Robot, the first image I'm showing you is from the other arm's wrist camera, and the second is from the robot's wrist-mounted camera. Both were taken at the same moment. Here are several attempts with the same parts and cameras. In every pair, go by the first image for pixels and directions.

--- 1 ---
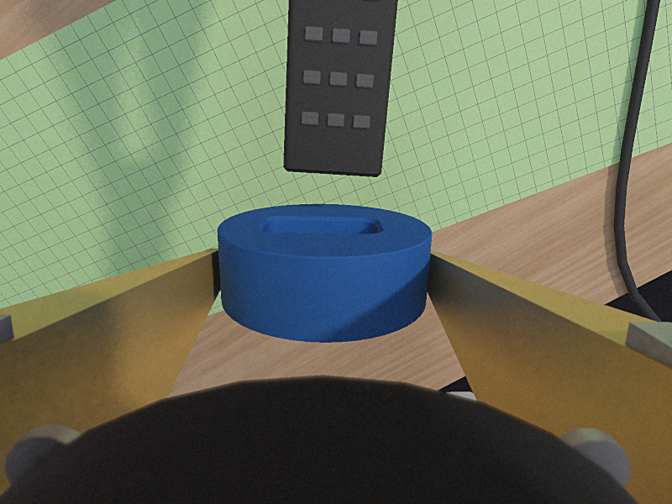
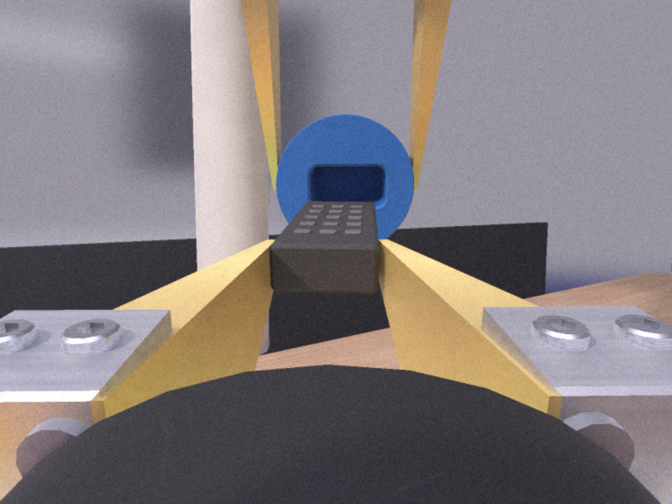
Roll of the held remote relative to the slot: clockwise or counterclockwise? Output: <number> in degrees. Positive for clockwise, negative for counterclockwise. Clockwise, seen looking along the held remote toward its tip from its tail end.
0

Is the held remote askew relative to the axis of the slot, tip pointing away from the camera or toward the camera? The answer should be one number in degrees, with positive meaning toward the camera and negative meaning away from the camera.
0
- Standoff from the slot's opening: 15.3 mm

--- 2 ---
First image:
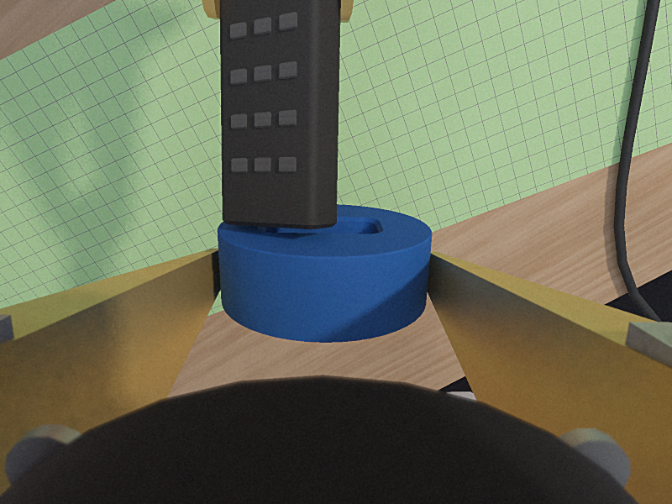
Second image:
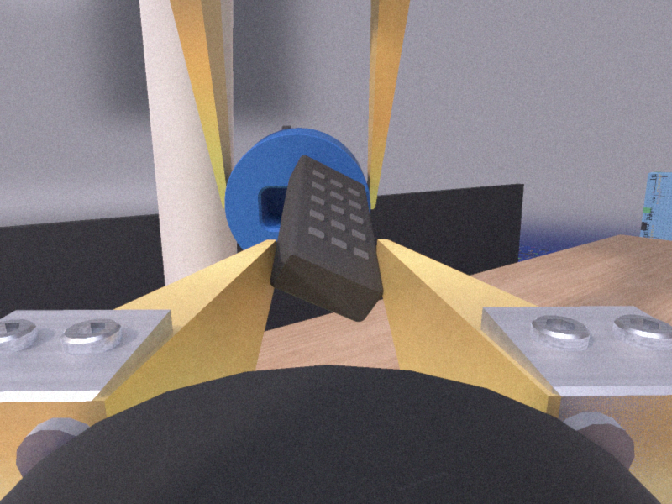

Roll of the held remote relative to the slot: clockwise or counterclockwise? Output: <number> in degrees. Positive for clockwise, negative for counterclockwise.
28

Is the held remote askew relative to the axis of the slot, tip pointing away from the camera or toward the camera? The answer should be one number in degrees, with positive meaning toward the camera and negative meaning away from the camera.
10
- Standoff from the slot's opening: 2.6 mm
